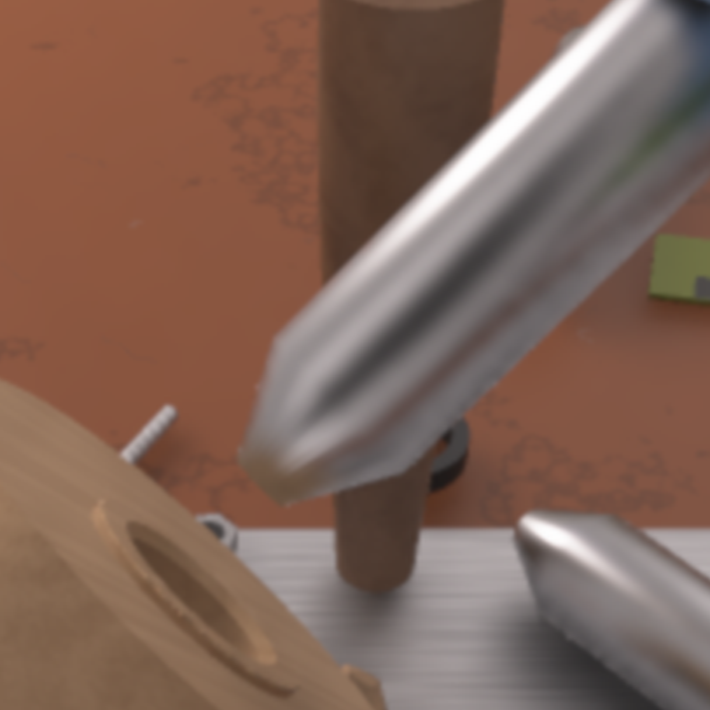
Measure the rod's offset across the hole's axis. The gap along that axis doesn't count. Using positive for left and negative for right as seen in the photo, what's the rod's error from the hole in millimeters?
+6 mm

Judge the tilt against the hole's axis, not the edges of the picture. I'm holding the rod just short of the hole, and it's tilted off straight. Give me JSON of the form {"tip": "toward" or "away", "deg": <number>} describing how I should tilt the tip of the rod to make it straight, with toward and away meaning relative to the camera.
{"tip": "away", "deg": 2}

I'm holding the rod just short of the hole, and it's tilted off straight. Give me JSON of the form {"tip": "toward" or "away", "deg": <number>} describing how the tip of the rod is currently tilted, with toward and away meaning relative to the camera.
{"tip": "toward", "deg": 2}

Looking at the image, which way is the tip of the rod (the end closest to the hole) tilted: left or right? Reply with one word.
left

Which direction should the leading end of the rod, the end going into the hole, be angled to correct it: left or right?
right
